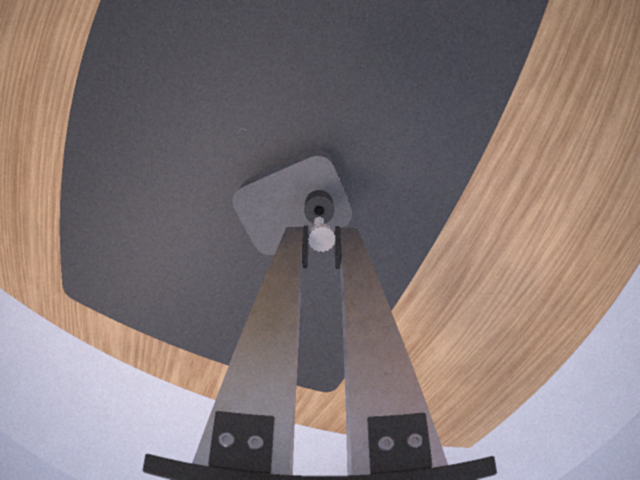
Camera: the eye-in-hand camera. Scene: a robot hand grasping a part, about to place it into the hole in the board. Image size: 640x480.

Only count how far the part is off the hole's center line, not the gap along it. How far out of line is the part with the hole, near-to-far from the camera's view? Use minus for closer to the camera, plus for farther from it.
-4 mm
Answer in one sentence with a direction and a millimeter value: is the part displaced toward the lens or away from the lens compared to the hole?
It is displaced 4 mm toward the lens.
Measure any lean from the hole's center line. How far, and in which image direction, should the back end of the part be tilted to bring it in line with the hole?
3° to the left
